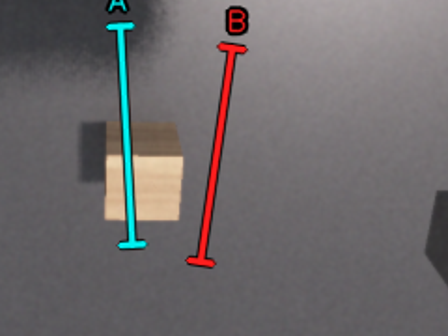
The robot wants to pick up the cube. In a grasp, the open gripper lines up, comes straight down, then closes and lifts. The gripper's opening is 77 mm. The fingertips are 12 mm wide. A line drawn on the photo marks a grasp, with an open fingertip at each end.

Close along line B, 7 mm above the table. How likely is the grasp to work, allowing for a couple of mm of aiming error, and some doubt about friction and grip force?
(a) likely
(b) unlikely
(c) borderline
b
